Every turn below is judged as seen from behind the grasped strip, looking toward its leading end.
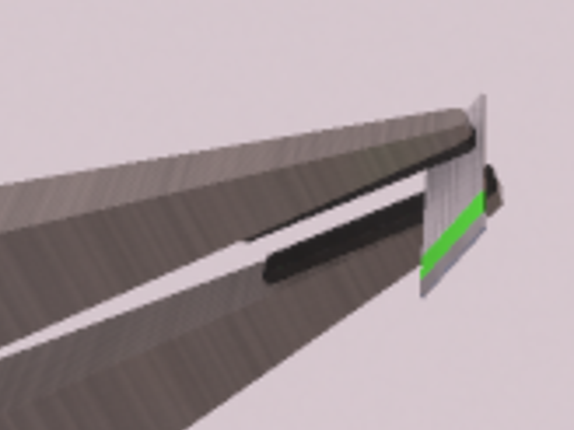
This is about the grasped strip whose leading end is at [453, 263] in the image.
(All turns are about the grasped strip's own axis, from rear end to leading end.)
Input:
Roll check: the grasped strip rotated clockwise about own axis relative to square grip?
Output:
yes
